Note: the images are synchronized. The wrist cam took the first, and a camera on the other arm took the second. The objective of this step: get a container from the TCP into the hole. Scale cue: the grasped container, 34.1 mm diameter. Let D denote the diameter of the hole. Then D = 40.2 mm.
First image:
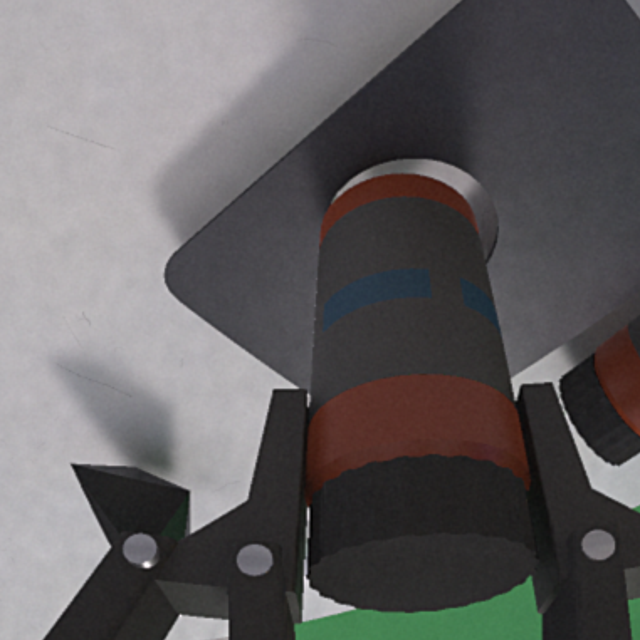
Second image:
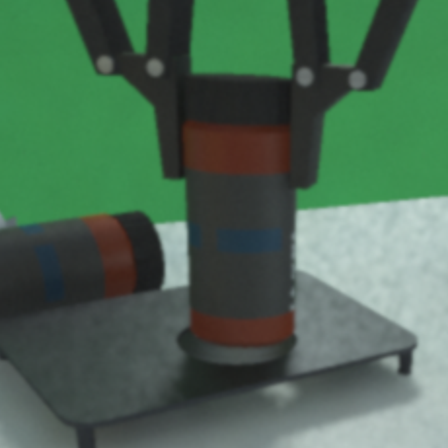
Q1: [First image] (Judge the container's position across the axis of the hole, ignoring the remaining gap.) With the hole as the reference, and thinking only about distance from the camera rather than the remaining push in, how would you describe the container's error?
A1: Closer to the camera than the target
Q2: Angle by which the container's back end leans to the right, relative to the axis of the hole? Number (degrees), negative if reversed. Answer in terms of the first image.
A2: 0
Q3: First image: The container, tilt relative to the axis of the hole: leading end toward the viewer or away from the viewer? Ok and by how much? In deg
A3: 6° toward
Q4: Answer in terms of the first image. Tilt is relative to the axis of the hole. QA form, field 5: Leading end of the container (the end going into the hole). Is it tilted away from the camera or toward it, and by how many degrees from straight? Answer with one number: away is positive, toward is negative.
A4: -6°
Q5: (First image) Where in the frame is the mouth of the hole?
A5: [411, 236]
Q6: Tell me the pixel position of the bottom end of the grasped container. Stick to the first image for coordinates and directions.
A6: [398, 231]
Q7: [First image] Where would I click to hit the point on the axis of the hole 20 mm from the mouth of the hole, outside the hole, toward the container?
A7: [416, 291]
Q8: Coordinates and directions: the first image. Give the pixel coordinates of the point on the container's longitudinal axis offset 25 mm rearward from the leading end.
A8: [404, 314]
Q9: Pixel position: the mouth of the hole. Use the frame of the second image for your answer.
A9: [237, 339]
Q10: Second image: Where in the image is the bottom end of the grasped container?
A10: [243, 333]
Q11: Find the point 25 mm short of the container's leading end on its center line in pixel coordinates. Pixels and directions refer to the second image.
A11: [242, 258]
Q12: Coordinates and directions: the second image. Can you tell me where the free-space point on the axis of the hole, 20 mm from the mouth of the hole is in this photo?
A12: [235, 281]
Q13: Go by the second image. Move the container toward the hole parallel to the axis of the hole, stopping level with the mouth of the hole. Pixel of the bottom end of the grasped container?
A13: [243, 344]
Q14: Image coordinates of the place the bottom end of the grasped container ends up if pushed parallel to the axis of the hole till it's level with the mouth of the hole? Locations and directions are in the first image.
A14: [397, 222]
